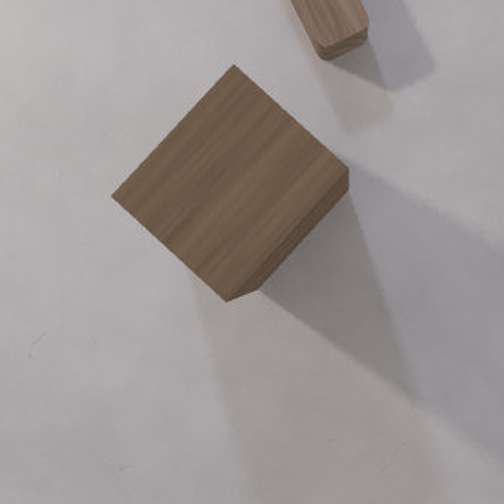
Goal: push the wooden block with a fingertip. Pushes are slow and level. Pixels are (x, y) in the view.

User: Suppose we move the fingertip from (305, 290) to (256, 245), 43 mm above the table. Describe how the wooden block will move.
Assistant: It slides, and turns clockwise by about 5° (seen from above).
